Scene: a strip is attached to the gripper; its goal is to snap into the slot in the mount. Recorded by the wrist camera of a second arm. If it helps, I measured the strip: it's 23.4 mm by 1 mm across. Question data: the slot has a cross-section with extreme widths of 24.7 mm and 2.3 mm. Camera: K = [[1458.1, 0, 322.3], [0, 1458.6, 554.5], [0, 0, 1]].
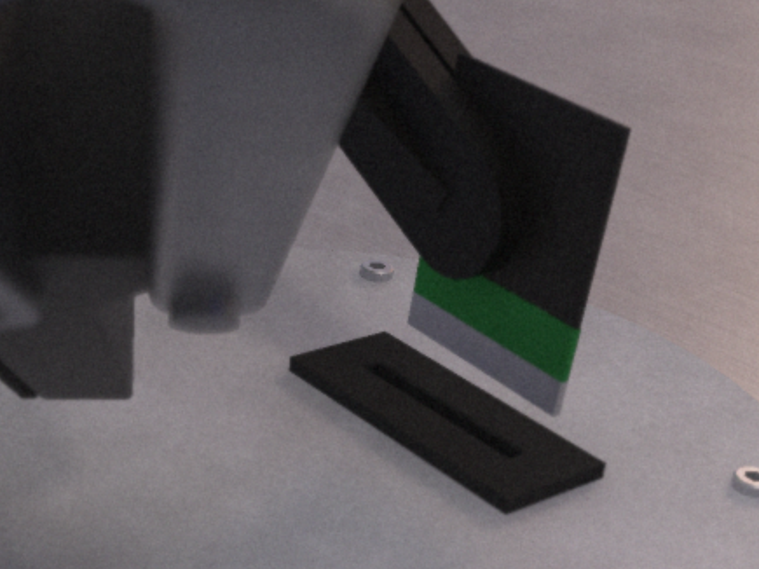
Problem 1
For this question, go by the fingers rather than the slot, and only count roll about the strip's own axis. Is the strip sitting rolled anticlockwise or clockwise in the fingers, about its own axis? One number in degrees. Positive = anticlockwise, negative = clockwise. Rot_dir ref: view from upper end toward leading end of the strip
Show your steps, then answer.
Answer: Across its leading end, its midline runs from [410, 322] to [556, 415]
Square in the fingers, that would run from [410, 322] to [556, 415]
So it's rolled about 0°
Answer: 0
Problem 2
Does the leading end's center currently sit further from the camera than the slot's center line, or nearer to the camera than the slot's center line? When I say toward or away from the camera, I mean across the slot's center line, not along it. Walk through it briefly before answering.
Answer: Leading end at [480, 367], slot at [441, 407]
Gap along the axis ≈ 7.3 mm
Pushed straight in, it lands at [470, 425]
Its miss has a component of 13.8 px nearer to the camera
Scale that way ≈ 4.11 px/mm
Offset = 13.8 / 4.11 = 3.4 mm
Answer: Nearer
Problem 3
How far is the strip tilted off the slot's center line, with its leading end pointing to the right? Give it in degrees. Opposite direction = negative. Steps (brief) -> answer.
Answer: Leading end at [480, 367]
30 mm back along its center line: [539, 94]
If it were straight, that would be at [525, 91]
The difference has a component of 13.9 px to the right
At about 10.26 px/mm, that's 13.9 / 10.26 = 1.4 mm
Its upper end leans asin(1.4 / 30) = 3° that way, so its leading end points to the left
Answer: -3
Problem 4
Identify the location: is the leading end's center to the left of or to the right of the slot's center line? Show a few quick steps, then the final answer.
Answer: Leading end at [480, 367], slot at [441, 407]
Gap along the axis ≈ 7.3 mm
Pushed straight in, it lands at [470, 425]
Its miss has a component of 32.0 px to the right
Scale that way ≈ 8.86 px/mm
Offset = 32.0 / 8.86 = 3.6 mm
Answer: Right
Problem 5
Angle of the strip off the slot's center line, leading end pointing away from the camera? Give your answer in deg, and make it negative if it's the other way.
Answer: 0
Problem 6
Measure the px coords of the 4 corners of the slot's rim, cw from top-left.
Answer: [364, 366], [379, 362], [524, 452], [509, 457]
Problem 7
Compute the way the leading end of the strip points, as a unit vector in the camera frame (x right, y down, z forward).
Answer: [-0.13, 0.82, 0.56]
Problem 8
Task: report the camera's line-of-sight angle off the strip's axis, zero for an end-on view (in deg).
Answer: 64°
